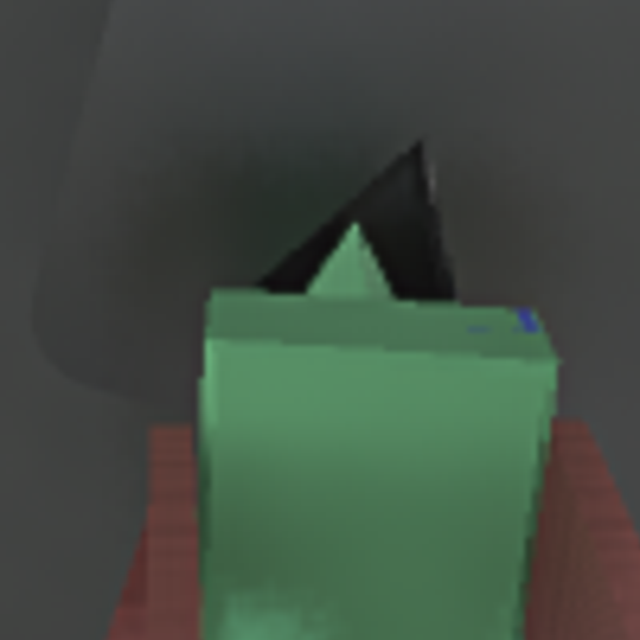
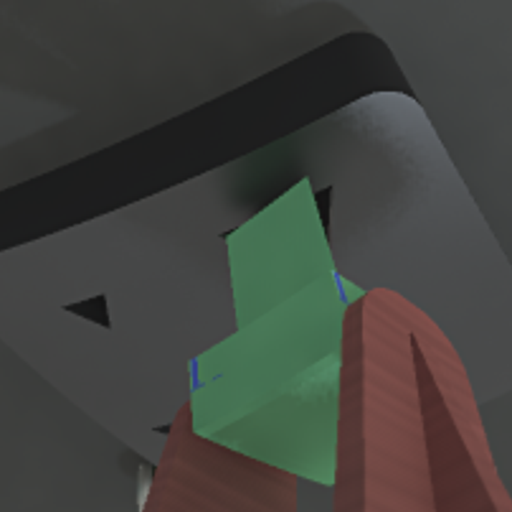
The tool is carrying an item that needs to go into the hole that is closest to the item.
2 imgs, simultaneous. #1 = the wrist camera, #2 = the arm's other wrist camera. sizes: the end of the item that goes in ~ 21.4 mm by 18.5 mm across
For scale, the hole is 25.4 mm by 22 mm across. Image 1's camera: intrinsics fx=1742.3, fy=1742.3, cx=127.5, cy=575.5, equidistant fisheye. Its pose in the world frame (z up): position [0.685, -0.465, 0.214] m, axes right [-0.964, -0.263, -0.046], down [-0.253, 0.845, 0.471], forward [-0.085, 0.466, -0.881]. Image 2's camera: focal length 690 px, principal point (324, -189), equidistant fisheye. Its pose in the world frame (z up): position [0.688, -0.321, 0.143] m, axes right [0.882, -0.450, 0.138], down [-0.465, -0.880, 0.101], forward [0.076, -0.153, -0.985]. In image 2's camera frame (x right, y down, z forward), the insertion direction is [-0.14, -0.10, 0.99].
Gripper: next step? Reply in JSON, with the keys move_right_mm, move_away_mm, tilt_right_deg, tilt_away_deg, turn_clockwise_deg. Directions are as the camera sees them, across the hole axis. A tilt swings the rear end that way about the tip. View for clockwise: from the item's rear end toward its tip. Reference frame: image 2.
{"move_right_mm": 0.9, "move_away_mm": 7.2, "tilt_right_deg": -3, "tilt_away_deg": -1, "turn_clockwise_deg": 14}
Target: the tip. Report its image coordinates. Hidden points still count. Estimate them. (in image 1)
(347, 328)
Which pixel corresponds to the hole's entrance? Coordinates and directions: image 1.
(379, 266)
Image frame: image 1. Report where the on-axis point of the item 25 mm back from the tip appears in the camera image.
(356, 407)
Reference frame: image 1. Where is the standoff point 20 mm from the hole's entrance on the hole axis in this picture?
(396, 327)
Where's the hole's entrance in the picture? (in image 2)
(293, 234)
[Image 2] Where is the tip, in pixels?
(286, 220)
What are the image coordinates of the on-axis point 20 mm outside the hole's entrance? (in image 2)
(304, 300)
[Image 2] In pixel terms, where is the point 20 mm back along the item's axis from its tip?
(303, 288)
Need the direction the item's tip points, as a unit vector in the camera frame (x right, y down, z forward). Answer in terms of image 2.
[-0.19, -0.10, 0.98]
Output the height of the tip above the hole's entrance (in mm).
3.6
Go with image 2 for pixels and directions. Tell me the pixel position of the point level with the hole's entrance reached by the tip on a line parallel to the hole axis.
(285, 210)
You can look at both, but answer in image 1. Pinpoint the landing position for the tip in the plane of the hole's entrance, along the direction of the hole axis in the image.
(344, 317)
